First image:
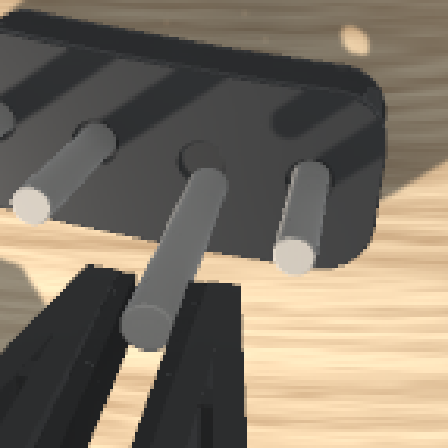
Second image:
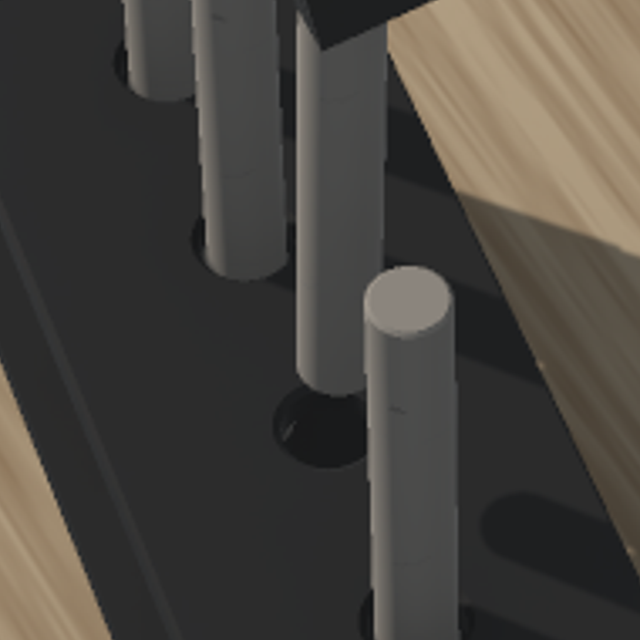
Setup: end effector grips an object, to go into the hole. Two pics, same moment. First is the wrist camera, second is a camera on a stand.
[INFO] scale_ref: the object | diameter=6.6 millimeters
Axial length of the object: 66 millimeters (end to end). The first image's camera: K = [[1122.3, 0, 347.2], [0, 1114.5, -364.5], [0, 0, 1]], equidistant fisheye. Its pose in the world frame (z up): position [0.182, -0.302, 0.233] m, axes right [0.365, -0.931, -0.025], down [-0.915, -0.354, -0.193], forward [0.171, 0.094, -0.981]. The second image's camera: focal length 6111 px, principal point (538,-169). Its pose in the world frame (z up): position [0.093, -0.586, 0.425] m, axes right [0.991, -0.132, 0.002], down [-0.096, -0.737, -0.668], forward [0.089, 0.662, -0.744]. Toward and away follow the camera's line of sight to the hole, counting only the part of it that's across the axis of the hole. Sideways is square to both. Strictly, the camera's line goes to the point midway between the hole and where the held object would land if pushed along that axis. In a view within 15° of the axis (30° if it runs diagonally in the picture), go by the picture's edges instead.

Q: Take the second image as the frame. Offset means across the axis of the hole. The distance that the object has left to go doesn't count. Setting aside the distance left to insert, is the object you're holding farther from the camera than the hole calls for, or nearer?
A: Nearer

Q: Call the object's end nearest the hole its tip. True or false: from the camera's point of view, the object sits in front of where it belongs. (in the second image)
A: True

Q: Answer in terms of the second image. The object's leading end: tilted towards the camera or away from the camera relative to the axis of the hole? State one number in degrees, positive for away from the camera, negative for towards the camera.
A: 1.3

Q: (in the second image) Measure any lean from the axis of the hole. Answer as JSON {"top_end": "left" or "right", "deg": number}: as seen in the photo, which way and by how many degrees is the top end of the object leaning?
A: {"top_end": "right", "deg": 1.7}

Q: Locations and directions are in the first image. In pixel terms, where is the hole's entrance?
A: (201,163)

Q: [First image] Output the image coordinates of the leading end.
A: (208,184)

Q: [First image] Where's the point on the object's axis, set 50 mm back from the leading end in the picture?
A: (166,282)

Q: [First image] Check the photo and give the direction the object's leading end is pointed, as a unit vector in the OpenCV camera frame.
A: [-0.01, 0.21, 0.98]

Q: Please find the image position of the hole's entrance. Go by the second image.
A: (329,424)

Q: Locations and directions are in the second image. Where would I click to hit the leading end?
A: (338,363)

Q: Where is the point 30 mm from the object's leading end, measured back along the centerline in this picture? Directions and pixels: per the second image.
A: (341,128)

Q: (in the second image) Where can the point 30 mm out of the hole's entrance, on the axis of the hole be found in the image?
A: (319,191)

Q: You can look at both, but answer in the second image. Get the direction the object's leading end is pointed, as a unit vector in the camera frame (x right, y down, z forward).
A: [-0.03, 0.65, 0.76]

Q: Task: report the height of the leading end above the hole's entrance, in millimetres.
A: 12.0 mm

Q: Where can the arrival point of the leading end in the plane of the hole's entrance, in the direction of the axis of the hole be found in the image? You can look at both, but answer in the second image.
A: (341,454)

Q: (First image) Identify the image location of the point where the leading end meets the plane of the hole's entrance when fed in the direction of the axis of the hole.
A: (217,166)

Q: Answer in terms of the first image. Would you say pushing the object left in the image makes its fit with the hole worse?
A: No

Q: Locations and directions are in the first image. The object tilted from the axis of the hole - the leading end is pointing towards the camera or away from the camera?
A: away
